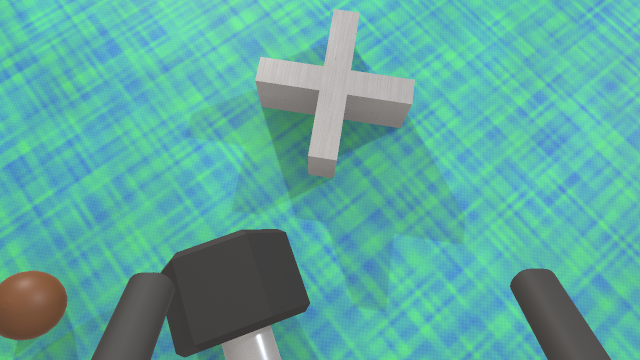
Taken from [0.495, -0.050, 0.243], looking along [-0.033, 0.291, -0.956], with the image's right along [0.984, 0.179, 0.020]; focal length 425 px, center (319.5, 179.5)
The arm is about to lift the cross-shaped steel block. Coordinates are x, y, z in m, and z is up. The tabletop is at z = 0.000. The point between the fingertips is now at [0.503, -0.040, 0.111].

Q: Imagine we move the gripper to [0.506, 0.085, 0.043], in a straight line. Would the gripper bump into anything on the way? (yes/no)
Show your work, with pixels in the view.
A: Path of the gripper's tip: [343, 279] to [377, 56]
Height above the table: 0.111 m to 0.043 m
Nothing is in the way.
Answer: no
